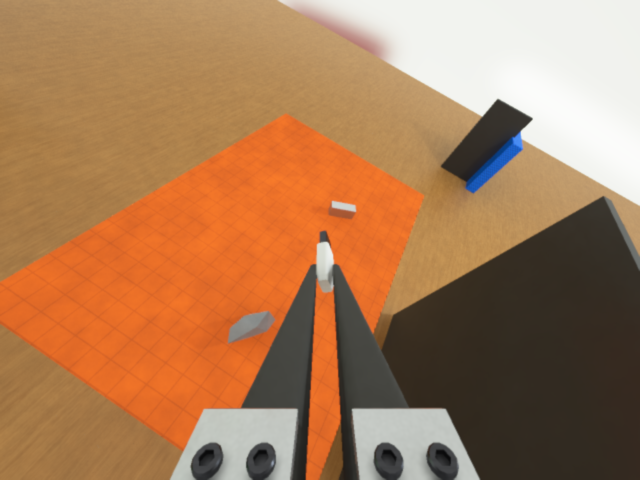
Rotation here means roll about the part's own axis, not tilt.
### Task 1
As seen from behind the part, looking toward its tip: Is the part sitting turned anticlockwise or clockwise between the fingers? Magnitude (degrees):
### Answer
16° anticlockwise

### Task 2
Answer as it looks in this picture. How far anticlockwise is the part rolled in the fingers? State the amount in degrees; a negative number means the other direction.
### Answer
16
